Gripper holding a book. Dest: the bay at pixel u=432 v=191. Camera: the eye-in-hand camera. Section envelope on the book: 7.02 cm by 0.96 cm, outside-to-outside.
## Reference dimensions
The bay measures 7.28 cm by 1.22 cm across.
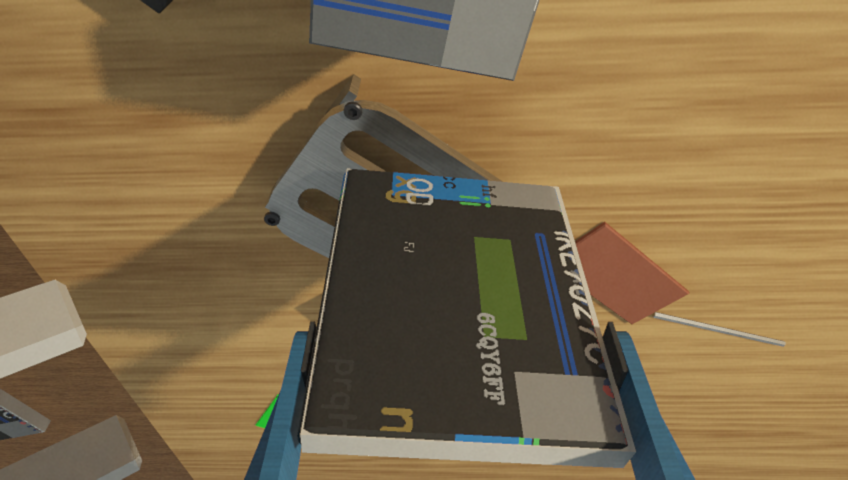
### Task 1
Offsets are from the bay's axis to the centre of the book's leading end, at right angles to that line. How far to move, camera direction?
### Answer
9.4 mm away from the camera.

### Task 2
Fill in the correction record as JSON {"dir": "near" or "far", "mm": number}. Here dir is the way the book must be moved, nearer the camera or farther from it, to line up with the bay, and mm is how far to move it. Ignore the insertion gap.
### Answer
{"dir": "far", "mm": 9.4}

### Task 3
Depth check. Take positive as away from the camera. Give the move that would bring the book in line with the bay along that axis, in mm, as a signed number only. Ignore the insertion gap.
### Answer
+9.4

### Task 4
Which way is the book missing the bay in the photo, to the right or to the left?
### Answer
It's missing it to the right.

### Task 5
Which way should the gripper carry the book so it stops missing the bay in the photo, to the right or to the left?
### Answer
It should carry it to the left.

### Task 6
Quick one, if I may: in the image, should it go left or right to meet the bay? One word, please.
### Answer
left

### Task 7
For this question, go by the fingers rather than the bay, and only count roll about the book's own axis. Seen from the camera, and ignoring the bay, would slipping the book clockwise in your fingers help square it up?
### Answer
No

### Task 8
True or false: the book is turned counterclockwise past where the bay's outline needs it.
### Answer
True

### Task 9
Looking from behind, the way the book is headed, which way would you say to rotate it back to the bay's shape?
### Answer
Clockwise.

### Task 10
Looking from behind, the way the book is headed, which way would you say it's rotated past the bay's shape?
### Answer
Counterclockwise.
